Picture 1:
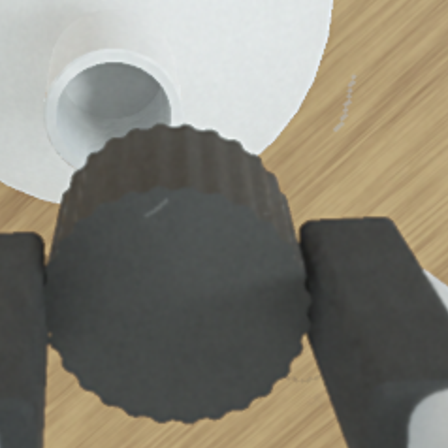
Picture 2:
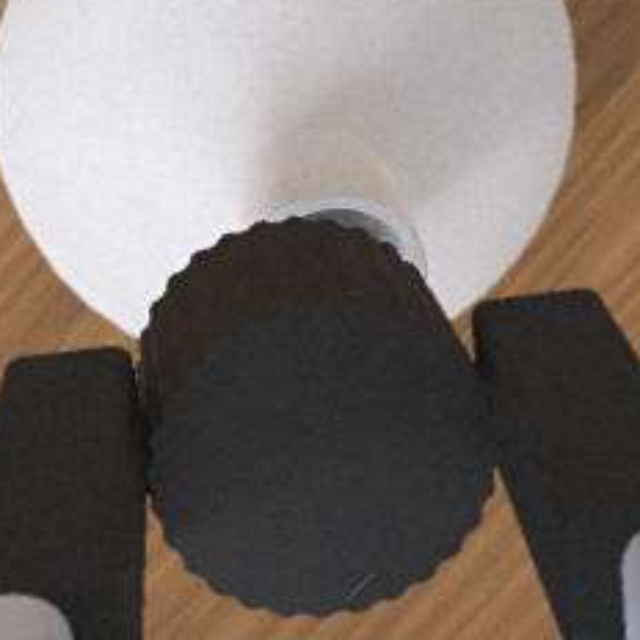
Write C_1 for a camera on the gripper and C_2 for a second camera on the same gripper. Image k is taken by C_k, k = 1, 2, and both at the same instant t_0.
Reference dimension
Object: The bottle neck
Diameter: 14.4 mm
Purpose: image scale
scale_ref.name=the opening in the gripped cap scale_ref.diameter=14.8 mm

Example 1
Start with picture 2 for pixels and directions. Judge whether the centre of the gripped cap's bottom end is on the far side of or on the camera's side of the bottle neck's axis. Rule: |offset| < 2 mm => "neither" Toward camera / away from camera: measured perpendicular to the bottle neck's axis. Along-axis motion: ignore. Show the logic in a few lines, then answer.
Picture 2: leading end at (292, 360), bottle neck at (336, 278)
Picture 1: leading end at (173, 232), bottle neck at (113, 116)
Let g be the gap along the axis, d the offset away from picture 2's camera, and s the offset to the right in picture 2
s ≈ -4.4 mm
In picture 2 it looks 4.2 mm out along the axis: 0.47 g + 0.88 d + 0.04 s = 4.2
In picture 1 it looks 9.9 mm out along the axis: 0.39 g - 0.92 d + 0.11 s = 9.9
Solving: g = 17.0 mm, d = -4.1 mm
Final answer: Camera's side

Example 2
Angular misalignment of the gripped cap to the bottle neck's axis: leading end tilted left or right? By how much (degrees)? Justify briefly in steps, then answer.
Leading end at (292, 360)
10 mm back along its center line: (321, 450)
If it were straight, that would be at (310, 451)
The difference has a component of 11.3 px right
At about 17.48 px/mm, that's 11.3 / 17.48 = 0.6 mm
Its back end leans asin(0.6 / 10) = 3° that way, so its leading end points left
Final answer: 3 degrees left
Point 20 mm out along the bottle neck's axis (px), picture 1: (116, 212)
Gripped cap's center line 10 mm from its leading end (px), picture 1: (174, 298)
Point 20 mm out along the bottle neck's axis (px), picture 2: (379, 425)
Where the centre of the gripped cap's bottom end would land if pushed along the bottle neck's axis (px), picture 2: (268, 244)
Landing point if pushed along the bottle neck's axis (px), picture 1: (161, 147)
